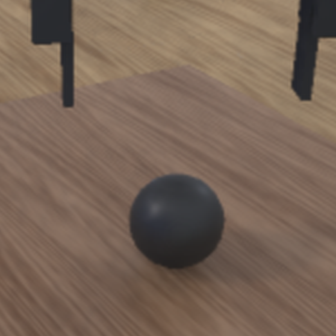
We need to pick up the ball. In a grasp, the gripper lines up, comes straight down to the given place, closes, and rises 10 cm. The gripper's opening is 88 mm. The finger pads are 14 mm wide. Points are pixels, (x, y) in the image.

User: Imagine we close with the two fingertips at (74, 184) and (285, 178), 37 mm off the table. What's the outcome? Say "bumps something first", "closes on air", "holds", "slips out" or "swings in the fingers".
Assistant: slips out
